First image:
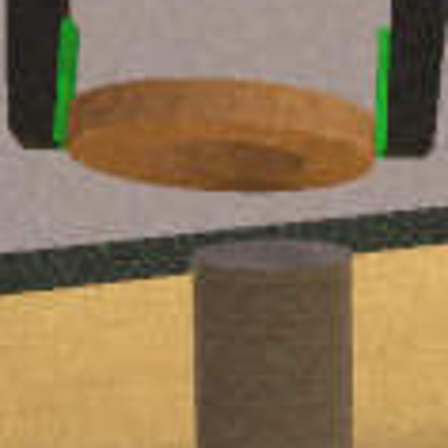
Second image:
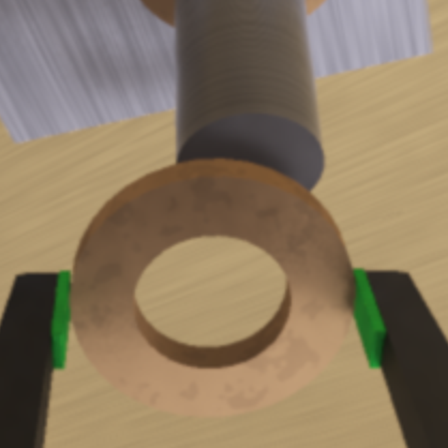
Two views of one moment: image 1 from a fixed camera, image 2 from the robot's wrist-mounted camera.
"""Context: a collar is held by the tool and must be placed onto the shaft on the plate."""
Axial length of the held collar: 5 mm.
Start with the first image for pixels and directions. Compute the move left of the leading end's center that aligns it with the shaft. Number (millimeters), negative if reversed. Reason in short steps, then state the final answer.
Leading end at (221, 159), shaft at (272, 253)
Gap along the axis ≈ 12.8 mm
Pushed straight on, it lands at (222, 267)
Its miss has a component of 50.3 px left
Scale that way ≈ 8.41 px/mm
Offset = 50.3 / 8.41 = 6.0 mm
So: -6.0
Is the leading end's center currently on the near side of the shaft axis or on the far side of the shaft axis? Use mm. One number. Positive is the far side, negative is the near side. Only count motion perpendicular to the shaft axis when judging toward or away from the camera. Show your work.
The first image: leading end at (221, 159), shaft at (272, 253)
The second image: leading end at (209, 283), shaft at (249, 167)
Let g be the gap along the axis, d the offset away from the first image's camera, and s the offset to the right in the first image
s ≈ -6.0 mm
In the first image it looks 11.1 mm out along the axis: 0.98 g + 0.18 d = 11.1
In the second image it looks 14.7 mm out along the axis: 0.73 g - 0.68 d + 0.01 s = 14.7
Solving: g = 12.8 mm, d = -8.0 mm
So: -8.0
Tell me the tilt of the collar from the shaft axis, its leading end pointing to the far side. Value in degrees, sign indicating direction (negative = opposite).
-21
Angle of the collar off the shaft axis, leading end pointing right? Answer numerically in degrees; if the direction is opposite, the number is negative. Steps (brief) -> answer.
Leading end at (221, 159)
10 mm back along its center line: (225, 77)
If it were straight, that would be at (220, 74)
The difference has a component of 5.0 px right
At about 8.59 px/mm, that's 5.0 / 8.59 = 0.6 mm
Its rear end leans asin(0.6 / 10) = 3° that way, so its leading end points left
So: -3
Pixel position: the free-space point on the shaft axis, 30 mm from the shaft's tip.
(270, 6)
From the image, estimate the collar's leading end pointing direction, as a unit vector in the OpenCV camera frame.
[-0.02, 0.98, -0.22]
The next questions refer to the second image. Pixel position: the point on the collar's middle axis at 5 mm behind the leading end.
(212, 304)
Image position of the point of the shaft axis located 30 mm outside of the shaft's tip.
(261, 361)
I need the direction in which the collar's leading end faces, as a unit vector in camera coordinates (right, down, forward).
[0.01, -0.52, 0.85]
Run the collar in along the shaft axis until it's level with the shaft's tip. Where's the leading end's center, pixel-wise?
(207, 209)
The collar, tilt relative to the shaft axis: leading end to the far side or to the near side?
far side
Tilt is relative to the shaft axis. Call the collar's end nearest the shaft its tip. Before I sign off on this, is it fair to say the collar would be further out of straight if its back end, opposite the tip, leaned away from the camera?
No
